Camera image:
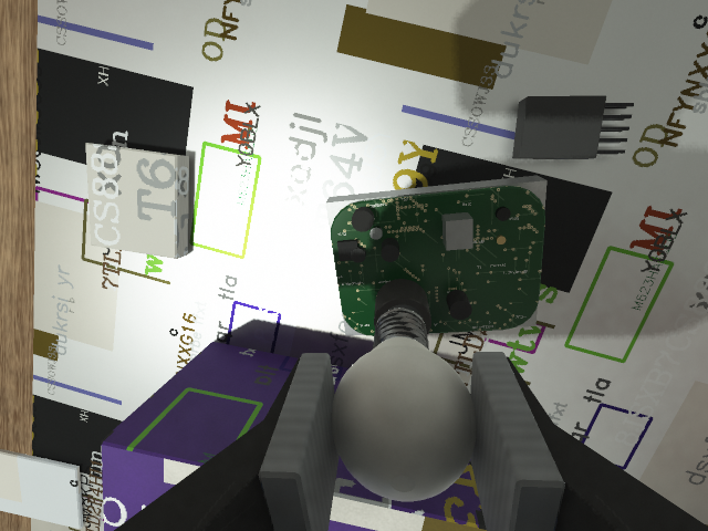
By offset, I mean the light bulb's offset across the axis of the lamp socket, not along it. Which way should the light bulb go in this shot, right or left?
It should go right.
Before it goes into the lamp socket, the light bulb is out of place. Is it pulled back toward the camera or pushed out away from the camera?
Pulled back
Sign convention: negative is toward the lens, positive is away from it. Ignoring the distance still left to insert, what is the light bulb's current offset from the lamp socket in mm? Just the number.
-12.5
